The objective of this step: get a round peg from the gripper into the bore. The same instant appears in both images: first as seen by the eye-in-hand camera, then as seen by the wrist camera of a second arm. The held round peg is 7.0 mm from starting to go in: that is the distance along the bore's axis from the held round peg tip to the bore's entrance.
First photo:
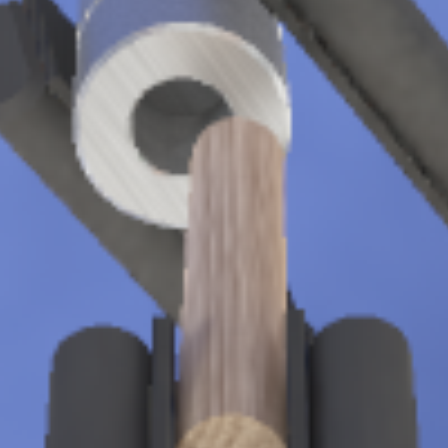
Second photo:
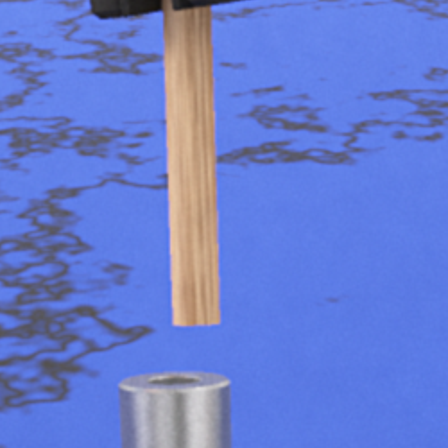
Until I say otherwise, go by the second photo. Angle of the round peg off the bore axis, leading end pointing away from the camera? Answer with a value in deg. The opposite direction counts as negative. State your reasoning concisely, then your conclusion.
If it were straight, the round peg would be seen about 83° from end-on
It's seen about 86° from end-on
Its tail end leans 86 - 83 = 3° away from the camera, so its leading end points towards the camera
Answer: -3

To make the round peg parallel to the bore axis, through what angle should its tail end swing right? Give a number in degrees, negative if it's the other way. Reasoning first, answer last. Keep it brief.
Leading end at [196, 324]
30 mm back along its center line: [188, 67]
If it were straight, that would be at [188, 66]
The difference has a component of 0.1 px right
At about 8.55 px/mm, that's 0.1 / 8.55 = 0.0 mm
Its tail end leans asin(0.0 / 30) = 0° that way
Answer: 0

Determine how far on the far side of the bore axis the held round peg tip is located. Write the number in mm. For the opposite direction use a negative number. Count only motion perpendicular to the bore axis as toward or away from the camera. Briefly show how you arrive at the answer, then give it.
The second photo: leading end at [196, 324], bore at [174, 380]
The first photo: leading end at [237, 161], bore at [182, 128]
Let g be the gap along the axis, d the offset away from the second photo's camera, and s the offset to the right in the second photo
s ≈ 3.0 mm
In the second photo it looks 6.7 mm out along the axis: 0.99 g + 0.16 d = 6.7
In the first photo it looks 2.2 mm out along the axis: 0.36 g - 0.78 d - 0.52 s = 2.2
Solving: g = 7.0 mm, d = -1.6 mm
Answer: -1.6
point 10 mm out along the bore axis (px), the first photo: [184, 187]
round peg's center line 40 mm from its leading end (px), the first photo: [232, 410]
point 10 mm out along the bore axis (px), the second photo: [171, 299]
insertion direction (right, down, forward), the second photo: [0.03, 0.97, 0.25]
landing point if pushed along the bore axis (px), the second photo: [198, 381]
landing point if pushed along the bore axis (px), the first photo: [234, 121]

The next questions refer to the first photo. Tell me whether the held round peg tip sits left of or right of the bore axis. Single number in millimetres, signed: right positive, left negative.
3.3

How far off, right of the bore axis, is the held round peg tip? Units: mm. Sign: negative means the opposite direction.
3.3

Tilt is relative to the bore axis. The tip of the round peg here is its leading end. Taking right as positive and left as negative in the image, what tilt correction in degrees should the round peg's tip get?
-2°

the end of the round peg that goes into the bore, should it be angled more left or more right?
left
